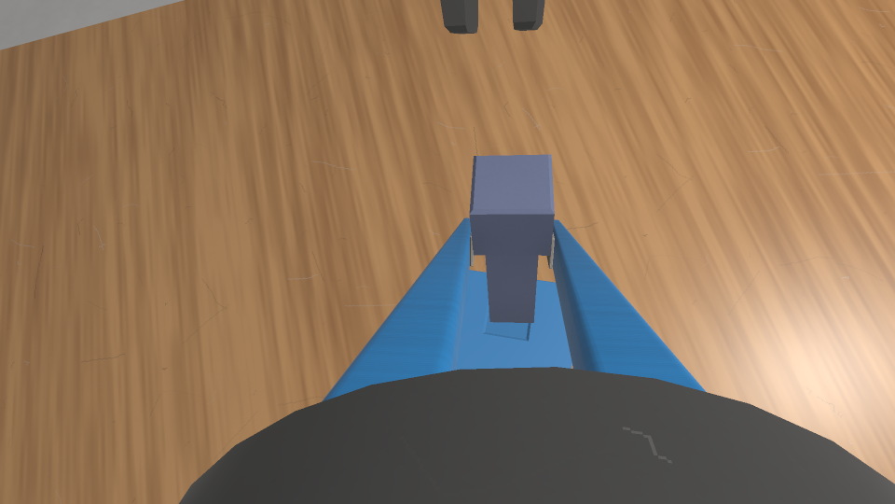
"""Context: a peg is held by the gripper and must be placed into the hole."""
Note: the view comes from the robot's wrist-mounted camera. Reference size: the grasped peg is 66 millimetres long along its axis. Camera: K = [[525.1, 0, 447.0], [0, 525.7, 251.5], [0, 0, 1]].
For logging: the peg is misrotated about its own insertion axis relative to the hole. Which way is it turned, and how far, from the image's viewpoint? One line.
counterclockwise 7 degrees

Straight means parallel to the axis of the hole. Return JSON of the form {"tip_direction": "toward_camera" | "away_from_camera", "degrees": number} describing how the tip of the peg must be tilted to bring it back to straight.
{"tip_direction": "away_from_camera", "degrees": 10}

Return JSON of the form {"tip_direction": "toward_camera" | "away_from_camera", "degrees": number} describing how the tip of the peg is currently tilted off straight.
{"tip_direction": "toward_camera", "degrees": 10}

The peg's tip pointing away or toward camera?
toward

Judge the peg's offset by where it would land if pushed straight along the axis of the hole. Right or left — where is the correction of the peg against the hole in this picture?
Left

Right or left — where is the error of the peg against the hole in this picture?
Right

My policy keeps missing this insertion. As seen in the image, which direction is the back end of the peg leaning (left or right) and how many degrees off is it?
Left, 3 degrees

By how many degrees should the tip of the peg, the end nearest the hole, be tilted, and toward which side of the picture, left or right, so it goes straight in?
3° to the left

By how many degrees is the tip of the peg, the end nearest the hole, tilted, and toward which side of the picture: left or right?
3° to the right
